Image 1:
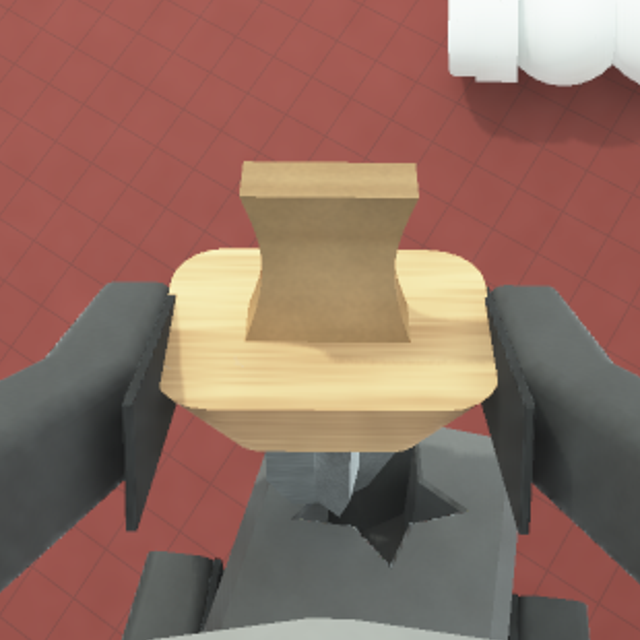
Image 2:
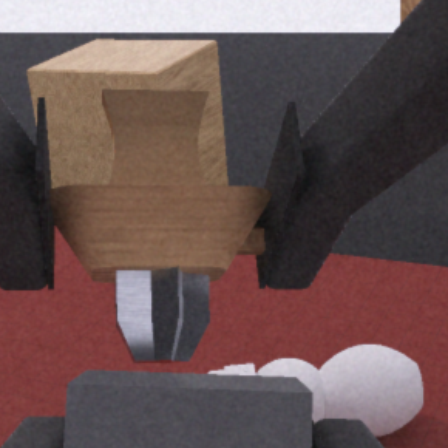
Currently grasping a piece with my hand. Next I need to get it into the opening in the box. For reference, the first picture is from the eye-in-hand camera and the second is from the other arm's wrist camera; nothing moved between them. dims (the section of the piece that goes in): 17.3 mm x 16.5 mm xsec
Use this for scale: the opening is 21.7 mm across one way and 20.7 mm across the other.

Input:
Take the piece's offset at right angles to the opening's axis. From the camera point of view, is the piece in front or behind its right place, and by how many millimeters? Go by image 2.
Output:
In front, 3.2 mm

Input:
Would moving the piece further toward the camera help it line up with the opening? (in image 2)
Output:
No

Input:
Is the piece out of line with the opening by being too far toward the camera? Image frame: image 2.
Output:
Yes

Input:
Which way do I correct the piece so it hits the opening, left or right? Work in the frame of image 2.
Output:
right

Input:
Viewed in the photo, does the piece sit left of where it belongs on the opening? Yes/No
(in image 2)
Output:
Yes

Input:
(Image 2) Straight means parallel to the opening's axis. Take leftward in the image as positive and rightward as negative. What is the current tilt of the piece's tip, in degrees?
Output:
-4°
